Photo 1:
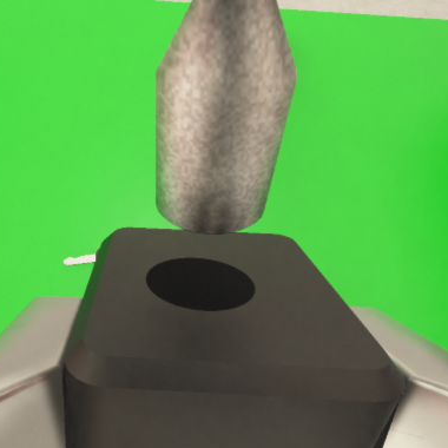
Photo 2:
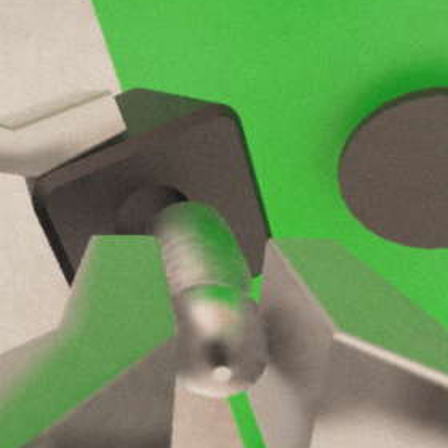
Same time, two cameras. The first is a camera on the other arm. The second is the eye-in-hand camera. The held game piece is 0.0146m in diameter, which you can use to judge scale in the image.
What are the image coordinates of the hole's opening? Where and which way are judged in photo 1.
(199, 281)
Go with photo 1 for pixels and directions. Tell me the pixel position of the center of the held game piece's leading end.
(208, 204)
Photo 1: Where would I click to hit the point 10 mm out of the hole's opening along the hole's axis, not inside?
(208, 215)
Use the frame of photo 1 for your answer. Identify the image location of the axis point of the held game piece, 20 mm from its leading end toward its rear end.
(230, 27)
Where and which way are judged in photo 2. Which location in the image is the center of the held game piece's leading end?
(187, 240)
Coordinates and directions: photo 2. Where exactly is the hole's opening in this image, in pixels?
(155, 225)
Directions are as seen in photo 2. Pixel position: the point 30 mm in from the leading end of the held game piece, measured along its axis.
(214, 344)
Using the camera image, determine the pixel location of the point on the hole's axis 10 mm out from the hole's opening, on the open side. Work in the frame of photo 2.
(173, 243)
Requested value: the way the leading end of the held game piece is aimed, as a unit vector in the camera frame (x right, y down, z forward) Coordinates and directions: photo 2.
[0.03, -0.35, 0.94]
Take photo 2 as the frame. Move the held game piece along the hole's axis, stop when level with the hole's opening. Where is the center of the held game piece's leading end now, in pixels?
(166, 221)
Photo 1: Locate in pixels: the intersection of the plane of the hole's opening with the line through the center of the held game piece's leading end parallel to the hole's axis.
(200, 274)
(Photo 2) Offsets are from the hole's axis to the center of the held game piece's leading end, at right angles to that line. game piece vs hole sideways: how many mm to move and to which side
2.1 mm, left
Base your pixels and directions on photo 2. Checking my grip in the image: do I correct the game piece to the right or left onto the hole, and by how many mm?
Left, 2.1 mm
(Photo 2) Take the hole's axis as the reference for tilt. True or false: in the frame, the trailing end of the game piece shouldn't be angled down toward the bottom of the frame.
True
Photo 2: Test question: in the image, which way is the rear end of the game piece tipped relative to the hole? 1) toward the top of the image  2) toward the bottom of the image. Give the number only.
2
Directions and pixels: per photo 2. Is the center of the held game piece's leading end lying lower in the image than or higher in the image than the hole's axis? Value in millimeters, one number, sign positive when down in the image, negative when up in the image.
-0.5
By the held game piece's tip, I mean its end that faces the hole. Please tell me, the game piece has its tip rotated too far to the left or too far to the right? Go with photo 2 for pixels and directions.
Too far to the right.
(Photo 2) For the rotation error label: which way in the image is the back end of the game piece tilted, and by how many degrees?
Left, 15.1°
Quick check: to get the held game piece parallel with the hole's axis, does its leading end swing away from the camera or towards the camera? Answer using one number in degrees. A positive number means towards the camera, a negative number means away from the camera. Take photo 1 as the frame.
15.4
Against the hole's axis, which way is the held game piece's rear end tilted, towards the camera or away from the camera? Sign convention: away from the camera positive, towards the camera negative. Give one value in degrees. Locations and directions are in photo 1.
-15.4
